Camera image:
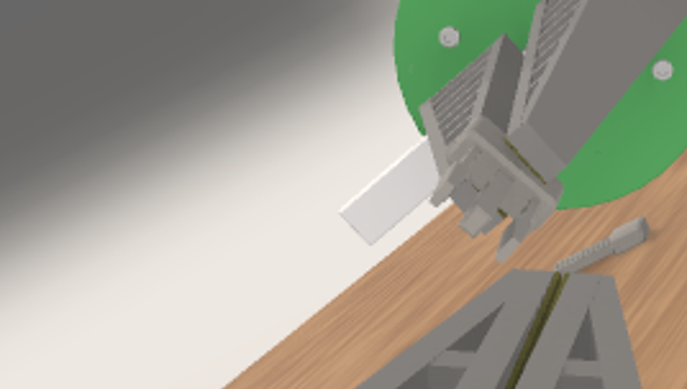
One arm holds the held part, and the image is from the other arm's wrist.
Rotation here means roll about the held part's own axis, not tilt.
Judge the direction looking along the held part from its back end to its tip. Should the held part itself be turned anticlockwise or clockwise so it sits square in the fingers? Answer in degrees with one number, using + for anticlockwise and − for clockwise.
+8

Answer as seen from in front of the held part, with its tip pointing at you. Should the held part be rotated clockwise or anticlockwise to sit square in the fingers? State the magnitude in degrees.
clockwise, 8°

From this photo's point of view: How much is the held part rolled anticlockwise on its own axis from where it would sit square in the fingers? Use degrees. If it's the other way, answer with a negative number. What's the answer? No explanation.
+8

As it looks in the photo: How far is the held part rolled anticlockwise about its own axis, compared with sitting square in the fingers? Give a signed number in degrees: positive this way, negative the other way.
+8
